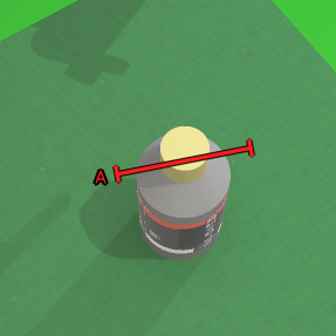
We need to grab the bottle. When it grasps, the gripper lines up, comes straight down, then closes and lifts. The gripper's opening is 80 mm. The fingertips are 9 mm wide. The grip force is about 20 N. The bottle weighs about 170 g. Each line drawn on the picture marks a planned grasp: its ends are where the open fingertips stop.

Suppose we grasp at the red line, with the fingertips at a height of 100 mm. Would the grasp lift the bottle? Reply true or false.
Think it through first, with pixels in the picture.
Open fingertips: [117, 174] and [250, 148]
Way in: clear.
The fingers overlap it by 17 mm from their tips.
Width at the pads: 27 mm
Once gripped, the pads press on it head-on.
Weight: about 170 g
Center of mass: [182, 195], 1 mm horizontally from the middle of where it's gripped
The pads can hold that.
Answer: true
